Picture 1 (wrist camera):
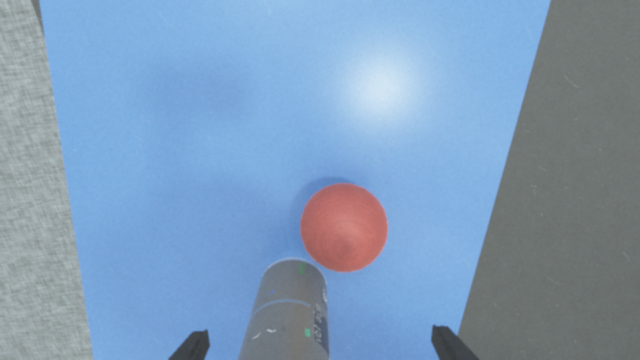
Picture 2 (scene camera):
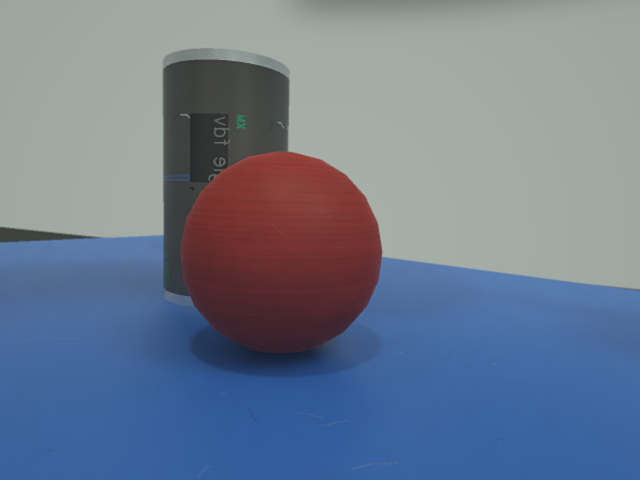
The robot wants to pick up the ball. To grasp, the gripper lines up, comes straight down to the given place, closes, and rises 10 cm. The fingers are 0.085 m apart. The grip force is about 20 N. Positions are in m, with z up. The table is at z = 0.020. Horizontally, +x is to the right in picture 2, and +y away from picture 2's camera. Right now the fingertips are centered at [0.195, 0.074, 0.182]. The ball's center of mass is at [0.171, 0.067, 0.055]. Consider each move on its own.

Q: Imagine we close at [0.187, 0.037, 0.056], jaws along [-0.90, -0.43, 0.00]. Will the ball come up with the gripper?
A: No

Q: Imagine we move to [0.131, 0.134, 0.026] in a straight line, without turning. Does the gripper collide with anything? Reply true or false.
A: true
